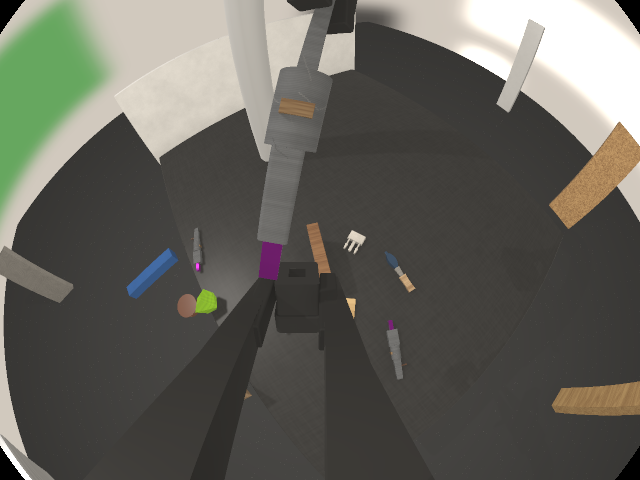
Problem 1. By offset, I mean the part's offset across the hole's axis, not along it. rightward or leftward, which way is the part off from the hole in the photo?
leftward
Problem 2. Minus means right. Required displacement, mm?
-11.0 mm
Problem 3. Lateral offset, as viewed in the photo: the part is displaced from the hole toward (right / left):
Left
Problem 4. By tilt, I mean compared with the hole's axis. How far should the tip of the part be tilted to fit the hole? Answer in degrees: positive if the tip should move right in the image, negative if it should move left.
+11.4°
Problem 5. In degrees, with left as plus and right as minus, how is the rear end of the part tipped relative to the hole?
-11.4°
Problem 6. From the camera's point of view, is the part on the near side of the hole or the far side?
The near side.
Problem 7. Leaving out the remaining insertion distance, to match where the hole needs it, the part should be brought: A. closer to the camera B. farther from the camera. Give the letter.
B
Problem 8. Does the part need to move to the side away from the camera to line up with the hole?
Yes
